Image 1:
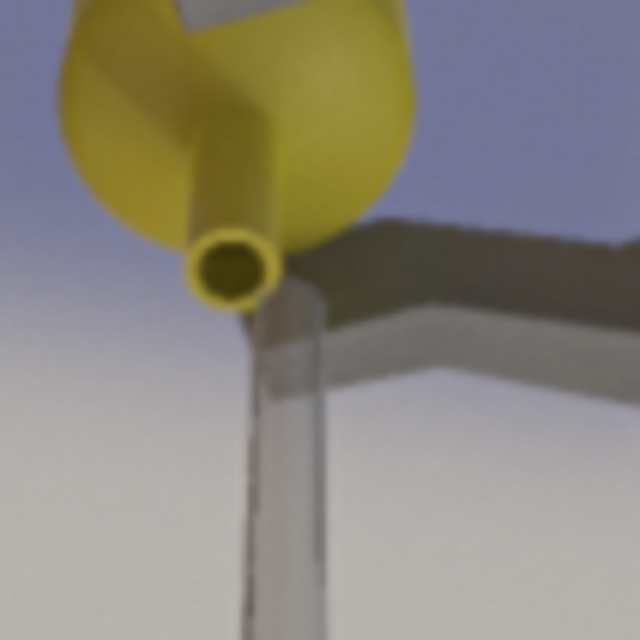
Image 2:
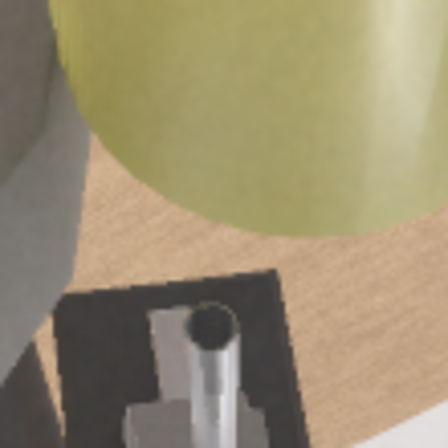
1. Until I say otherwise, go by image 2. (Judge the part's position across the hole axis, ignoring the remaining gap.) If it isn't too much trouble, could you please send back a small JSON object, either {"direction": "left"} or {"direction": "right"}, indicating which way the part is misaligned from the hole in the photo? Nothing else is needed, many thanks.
{"direction": "left"}

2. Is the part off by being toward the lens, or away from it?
Toward the lens, 7.8 mm.
